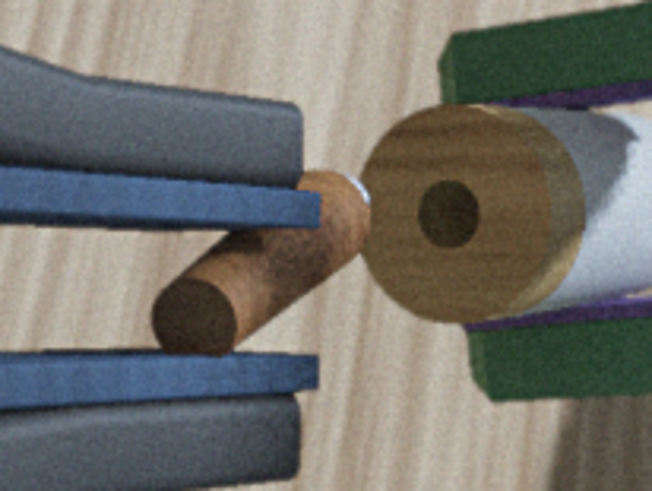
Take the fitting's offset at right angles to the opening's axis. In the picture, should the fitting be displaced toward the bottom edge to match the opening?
Yes
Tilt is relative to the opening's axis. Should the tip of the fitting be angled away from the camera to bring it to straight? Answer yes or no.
no
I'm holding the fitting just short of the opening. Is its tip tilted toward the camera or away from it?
Away from the camera.
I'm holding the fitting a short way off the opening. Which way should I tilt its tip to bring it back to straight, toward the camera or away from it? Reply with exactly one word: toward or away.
toward
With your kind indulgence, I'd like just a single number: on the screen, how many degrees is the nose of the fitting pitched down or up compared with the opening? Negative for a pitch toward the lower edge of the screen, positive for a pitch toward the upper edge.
+10.1°
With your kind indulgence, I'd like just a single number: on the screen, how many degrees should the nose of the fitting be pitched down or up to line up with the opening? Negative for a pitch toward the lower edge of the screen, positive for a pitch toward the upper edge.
-10.1°
